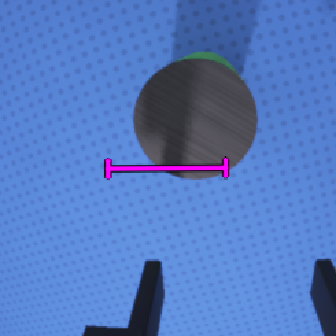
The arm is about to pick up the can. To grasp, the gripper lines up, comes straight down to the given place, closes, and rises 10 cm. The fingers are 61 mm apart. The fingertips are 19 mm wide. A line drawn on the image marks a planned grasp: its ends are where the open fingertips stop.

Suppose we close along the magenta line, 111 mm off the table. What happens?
A finger hits the can on the way in.
